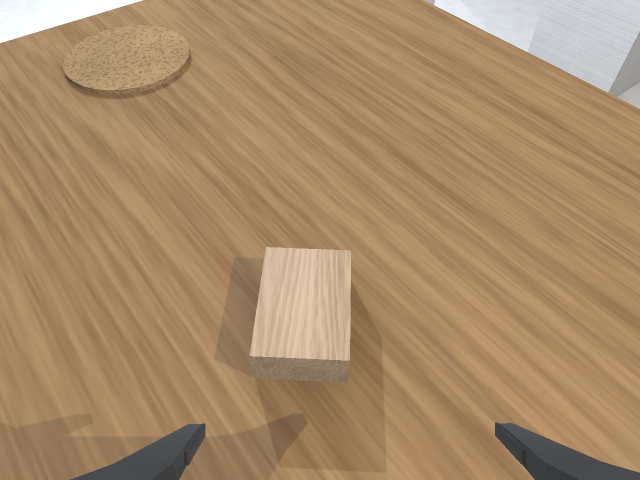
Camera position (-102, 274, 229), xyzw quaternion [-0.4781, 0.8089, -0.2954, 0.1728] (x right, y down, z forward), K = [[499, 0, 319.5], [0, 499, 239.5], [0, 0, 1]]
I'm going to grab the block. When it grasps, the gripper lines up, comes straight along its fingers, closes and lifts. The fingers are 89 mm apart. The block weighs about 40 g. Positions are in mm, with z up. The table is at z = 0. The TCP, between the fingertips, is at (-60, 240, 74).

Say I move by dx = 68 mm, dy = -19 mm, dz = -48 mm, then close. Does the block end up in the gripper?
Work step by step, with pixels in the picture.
Open fingertips: (210, 318) and (400, 318)
Their height above the table: 26 mm
Way in: clear.
Between the pads: nothing. They close 1 mm short of it.
Answer: No

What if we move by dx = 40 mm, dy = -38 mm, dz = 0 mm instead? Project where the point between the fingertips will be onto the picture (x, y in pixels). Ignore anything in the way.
(381, 286)

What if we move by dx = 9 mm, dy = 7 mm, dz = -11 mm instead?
(315, 427)
